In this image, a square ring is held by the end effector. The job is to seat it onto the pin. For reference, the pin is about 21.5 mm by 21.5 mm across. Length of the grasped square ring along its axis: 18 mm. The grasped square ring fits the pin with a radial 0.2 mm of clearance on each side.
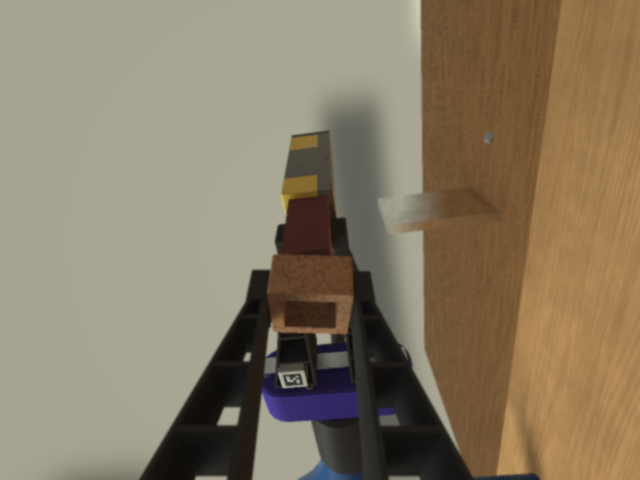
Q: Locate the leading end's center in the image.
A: (311, 277)
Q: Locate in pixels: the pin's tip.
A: (308, 269)
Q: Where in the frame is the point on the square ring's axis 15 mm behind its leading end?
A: (310, 307)
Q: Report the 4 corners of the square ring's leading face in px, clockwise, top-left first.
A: (272, 253), (352, 256), (345, 298), (277, 295)
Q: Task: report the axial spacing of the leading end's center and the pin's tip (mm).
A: 6.6 mm
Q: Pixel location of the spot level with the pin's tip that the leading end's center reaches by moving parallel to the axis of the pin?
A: (312, 268)
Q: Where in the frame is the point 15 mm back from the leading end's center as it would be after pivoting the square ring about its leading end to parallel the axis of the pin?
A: (311, 302)
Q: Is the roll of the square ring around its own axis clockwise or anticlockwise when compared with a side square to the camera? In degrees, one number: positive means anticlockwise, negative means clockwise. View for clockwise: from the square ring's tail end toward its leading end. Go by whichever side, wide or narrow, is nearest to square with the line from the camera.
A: 1
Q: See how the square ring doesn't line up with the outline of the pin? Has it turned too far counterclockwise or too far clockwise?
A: clockwise
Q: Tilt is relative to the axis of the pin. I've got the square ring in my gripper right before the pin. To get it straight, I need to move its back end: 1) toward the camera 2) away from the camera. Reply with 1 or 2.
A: 1
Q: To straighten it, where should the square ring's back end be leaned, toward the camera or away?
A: It should be leaned toward the camera.
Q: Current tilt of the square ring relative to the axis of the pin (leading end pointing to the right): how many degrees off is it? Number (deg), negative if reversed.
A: 1
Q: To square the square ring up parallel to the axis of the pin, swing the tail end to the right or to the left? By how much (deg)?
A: right, 1°
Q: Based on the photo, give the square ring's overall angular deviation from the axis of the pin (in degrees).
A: 14°
